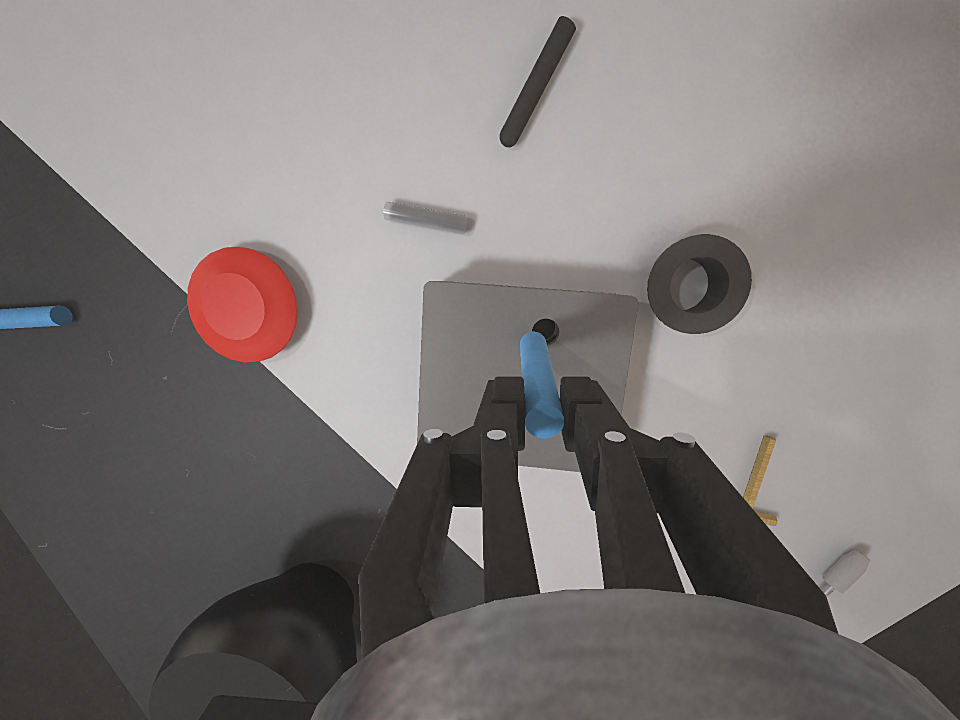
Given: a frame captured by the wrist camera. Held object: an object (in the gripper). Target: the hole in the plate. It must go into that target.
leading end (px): (533, 343)
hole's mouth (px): (545, 332)
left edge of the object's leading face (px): (520, 343)
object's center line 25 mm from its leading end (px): (536, 365)
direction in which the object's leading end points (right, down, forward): [0.07, -0.40, 0.91]
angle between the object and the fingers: 4.9°
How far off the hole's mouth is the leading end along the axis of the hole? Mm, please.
Unclear from nearly end-on: roughly 0 to 12 mm. A look from the side would settle it.
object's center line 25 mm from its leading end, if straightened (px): (535, 353)
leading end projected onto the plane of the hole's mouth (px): (532, 341)
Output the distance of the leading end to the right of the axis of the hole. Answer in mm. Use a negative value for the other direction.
-6.2
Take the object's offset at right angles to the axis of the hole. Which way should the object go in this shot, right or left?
It should go right.
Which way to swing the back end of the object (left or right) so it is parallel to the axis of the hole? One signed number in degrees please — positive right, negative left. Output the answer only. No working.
-0.9
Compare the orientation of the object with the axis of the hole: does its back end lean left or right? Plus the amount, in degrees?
0.9° right
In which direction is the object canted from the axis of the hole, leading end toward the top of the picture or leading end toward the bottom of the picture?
up
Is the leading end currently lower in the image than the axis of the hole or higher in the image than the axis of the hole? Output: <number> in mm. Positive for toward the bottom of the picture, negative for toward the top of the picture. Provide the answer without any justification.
4.6
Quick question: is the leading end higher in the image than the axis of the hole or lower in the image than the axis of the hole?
lower
